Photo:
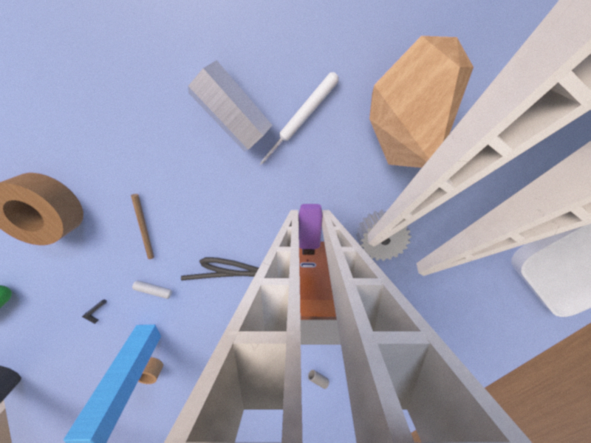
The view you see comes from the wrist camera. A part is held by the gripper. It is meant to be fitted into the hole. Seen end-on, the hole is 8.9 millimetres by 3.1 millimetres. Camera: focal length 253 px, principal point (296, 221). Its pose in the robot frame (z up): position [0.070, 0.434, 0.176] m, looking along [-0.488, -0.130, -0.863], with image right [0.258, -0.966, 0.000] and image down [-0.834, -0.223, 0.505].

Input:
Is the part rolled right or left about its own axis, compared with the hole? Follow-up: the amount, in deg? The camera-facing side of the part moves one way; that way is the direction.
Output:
Can't tell exactly from this view: probably between 11° left and 18° right. A closer look or another angle would help.
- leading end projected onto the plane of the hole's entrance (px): (308, 264)
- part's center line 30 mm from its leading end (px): (310, 216)
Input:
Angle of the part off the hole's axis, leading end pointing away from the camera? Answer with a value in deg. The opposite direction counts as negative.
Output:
6
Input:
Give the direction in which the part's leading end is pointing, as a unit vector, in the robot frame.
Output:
[-0.96, -0.25, -0.10]
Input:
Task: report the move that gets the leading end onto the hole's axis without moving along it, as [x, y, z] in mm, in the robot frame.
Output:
[0.0, 0.0, 0.0]
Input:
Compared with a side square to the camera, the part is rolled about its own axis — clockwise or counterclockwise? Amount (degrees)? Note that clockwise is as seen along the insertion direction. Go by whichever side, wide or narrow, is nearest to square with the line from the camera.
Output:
Hard to tell from this view: probably between 3° clockwise and 27° counterclockwise. A closer look or another angle would help.
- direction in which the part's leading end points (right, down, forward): [-0.01, 0.81, 0.59]
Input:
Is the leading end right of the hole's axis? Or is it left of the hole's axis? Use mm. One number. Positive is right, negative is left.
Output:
0
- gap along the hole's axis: 9 mm
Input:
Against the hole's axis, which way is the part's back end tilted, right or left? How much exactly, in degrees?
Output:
right, 1°
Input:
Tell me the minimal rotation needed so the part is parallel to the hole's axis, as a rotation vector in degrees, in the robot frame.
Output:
[-1, 6, 0]
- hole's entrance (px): (308, 264)
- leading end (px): (308, 254)
